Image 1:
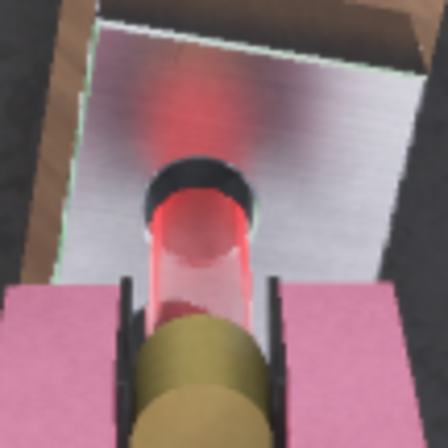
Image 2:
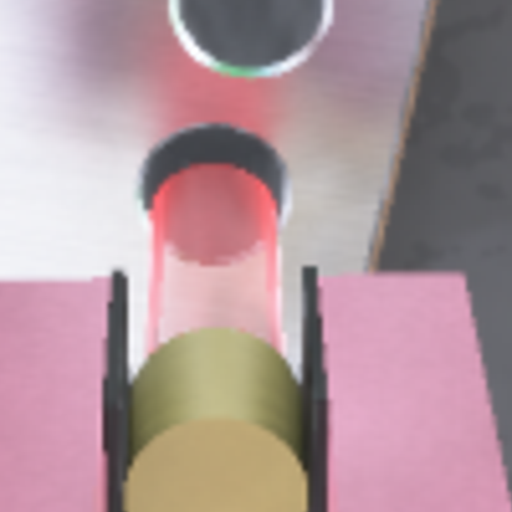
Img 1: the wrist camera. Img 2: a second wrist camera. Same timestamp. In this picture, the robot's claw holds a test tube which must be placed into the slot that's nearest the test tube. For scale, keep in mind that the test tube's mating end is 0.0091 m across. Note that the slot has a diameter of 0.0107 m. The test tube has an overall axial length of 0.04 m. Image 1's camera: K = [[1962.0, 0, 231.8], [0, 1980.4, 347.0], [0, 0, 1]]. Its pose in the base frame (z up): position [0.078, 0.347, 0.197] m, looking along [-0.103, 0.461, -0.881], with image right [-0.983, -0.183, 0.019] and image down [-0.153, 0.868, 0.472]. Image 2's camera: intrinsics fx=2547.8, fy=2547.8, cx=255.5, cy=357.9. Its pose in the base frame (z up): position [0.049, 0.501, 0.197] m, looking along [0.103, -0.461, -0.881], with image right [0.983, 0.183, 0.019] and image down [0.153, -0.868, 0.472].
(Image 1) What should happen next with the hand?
It's lined up and straight, so push it straight in.
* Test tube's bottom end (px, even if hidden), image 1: [199, 227]
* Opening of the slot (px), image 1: [199, 212]
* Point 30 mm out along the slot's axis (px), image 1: [200, 362]
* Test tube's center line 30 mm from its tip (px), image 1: [201, 383]
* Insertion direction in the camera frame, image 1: [-0.02, -0.47, 0.88]
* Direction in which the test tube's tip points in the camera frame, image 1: [-0.02, -0.47, 0.88]
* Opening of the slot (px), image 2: [213, 195]
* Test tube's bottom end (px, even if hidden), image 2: [213, 214]
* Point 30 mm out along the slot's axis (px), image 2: [215, 390]
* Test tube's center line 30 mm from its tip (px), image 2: [215, 416]
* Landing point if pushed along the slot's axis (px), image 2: [213, 195]
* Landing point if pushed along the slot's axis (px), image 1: [199, 212]
